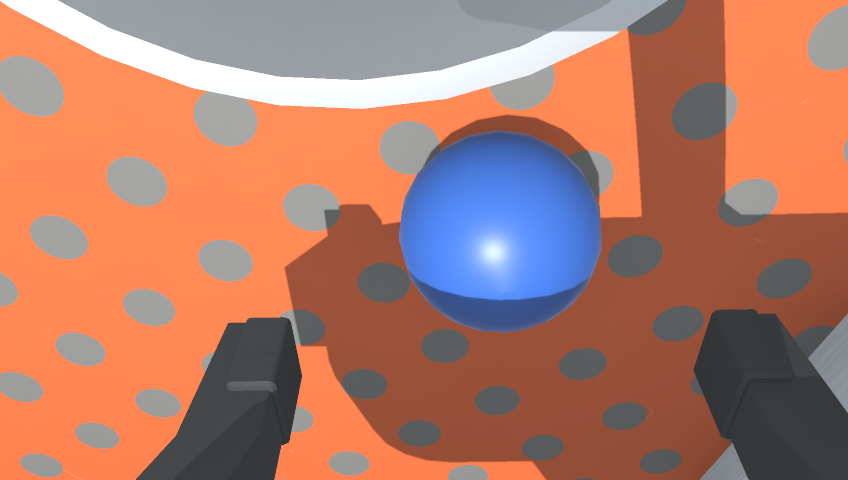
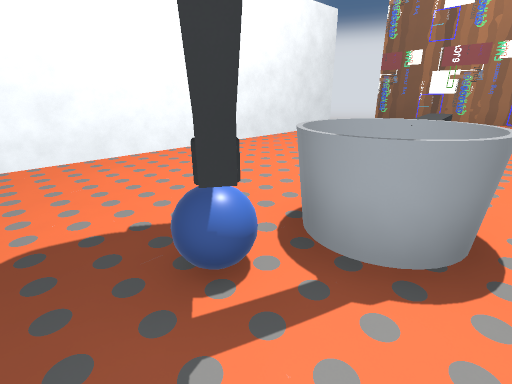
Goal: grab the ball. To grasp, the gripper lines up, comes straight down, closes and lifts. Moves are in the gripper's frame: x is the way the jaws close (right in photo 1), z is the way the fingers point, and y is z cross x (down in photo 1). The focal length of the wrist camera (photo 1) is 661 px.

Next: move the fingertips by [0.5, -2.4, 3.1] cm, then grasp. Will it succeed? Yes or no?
No
